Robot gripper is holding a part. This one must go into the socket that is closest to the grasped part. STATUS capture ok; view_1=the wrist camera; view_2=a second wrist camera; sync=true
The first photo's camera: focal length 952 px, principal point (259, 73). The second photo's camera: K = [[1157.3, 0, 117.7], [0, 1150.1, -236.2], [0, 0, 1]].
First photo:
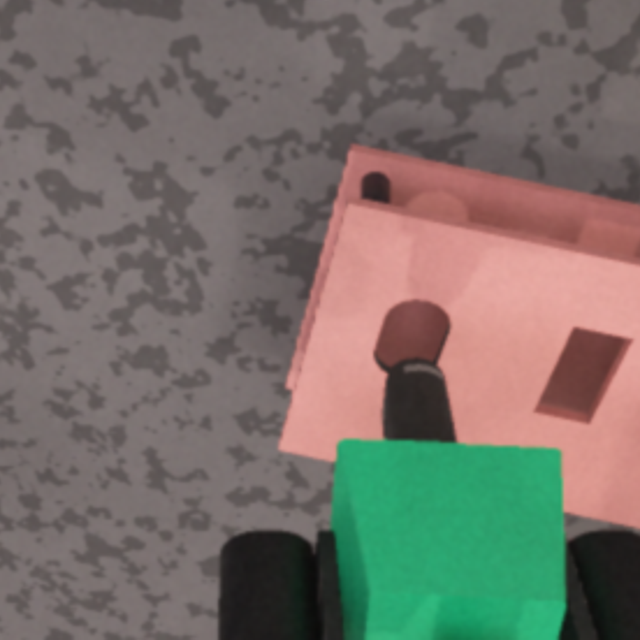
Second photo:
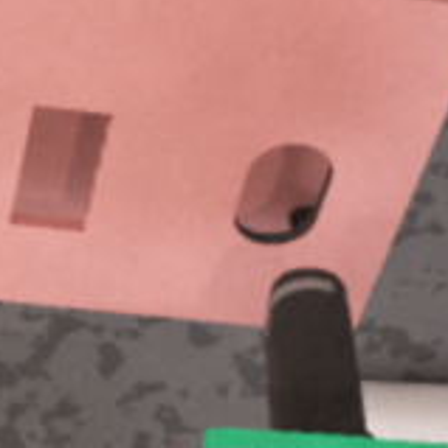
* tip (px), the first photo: (412, 396)
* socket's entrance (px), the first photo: (411, 340)
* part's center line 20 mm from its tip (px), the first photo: (428, 510)
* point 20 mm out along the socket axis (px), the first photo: (414, 439)
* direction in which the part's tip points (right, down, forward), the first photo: [0.03, -0.45, 0.89]
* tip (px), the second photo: (304, 309)
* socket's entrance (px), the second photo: (282, 195)
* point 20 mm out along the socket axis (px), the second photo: (311, 337)
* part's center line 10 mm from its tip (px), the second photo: (313, 392)
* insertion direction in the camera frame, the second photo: [-0.03, -0.46, 0.89]
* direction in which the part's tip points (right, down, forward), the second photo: [0.05, -0.49, 0.87]
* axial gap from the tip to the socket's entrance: 0.0143 m
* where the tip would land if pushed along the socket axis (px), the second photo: (284, 211)
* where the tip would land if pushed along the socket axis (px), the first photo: (410, 327)

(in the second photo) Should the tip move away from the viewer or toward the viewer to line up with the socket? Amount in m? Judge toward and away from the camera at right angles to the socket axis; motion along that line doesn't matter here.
0.0028 m toward

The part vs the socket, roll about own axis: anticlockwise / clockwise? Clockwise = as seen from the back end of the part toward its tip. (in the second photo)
anticlockwise

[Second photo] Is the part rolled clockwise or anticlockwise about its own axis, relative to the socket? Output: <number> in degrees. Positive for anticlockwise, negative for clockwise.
8.9

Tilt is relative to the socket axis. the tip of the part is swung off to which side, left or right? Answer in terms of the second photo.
right

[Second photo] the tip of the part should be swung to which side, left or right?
left

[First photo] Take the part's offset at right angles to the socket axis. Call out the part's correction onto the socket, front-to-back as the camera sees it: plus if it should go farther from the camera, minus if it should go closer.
+2.8 mm
